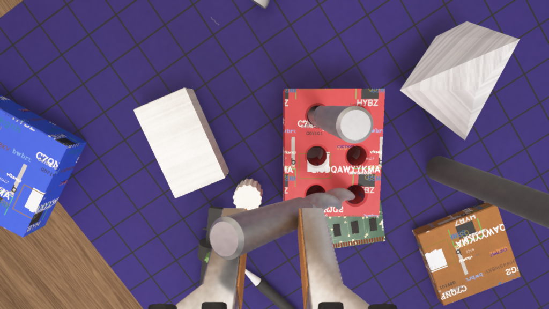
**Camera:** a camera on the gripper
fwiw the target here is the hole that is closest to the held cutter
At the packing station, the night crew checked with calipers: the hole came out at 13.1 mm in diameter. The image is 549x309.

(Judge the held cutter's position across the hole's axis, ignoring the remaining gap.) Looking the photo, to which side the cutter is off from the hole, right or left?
Left
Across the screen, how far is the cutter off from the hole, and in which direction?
7.5 mm to the left
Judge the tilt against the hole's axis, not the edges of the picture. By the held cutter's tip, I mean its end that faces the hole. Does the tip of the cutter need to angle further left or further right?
Further left
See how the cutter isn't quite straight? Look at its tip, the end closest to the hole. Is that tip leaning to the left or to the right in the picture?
Right
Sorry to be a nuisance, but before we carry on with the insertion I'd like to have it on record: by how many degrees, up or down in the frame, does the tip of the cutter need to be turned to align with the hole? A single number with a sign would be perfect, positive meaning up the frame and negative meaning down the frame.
+8°
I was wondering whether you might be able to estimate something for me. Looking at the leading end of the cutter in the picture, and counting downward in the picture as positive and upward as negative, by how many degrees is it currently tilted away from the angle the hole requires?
+8°
